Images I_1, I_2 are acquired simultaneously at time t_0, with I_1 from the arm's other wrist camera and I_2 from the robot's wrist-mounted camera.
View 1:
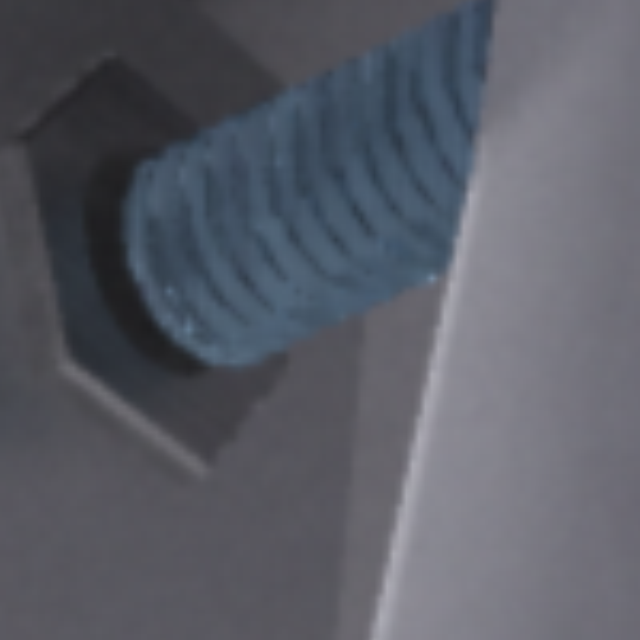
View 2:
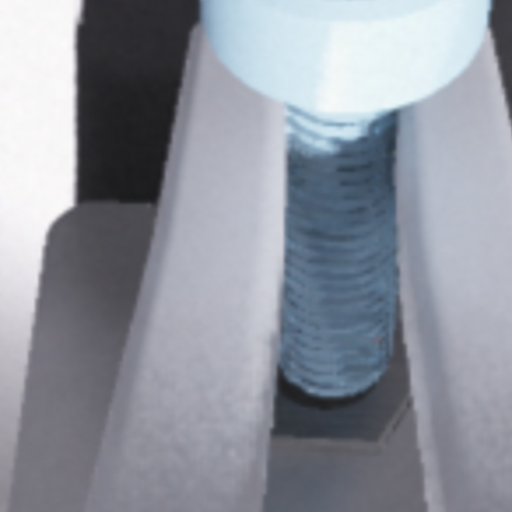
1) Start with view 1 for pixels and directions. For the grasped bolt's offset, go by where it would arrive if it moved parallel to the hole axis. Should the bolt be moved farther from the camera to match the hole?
No

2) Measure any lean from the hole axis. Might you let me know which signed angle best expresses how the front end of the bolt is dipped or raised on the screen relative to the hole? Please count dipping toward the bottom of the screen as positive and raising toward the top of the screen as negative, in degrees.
+3.2°

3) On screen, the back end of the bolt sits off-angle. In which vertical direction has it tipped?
Up

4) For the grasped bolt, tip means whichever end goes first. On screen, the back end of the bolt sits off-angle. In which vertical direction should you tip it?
Down

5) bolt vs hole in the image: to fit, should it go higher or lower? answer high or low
high

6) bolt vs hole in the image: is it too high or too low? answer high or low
low

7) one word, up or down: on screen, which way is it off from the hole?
down

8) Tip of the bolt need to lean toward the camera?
Yes
